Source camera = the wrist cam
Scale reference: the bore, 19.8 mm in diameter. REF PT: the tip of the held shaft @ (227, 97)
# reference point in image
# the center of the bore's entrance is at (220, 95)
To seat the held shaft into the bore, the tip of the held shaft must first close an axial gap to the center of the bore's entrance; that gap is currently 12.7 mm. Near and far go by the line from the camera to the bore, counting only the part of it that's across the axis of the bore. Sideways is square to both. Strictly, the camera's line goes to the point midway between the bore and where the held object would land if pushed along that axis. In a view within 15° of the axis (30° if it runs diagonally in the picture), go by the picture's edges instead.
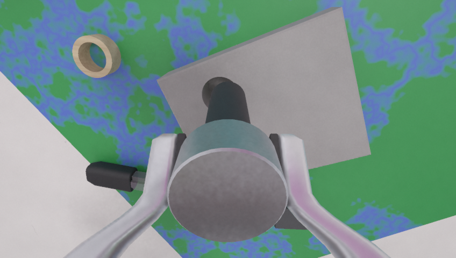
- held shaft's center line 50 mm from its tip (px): (227, 153)
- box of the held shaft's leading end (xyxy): [214, 84, 240, 109]
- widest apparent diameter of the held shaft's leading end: 26 px
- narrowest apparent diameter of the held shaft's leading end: 25 px
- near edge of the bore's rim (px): (227, 78)
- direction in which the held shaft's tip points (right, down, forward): [0.00, -0.44, 0.90]
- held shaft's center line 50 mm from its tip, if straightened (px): (206, 151)
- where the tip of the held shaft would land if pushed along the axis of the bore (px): (230, 89)

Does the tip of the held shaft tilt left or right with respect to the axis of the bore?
left

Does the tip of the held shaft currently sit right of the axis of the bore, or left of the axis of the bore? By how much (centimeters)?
right, 0.37 cm

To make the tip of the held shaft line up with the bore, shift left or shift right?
left

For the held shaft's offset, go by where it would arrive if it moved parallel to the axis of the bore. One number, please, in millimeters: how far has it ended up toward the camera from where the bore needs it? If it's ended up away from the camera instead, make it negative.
+5.4 mm

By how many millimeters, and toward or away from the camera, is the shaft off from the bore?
5.4 mm toward the camera.
